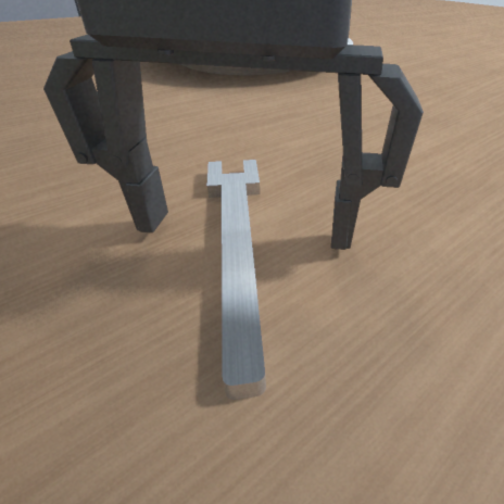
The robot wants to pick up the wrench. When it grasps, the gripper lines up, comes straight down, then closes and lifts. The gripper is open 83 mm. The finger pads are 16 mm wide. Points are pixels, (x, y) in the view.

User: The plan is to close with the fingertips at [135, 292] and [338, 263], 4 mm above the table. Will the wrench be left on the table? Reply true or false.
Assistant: false
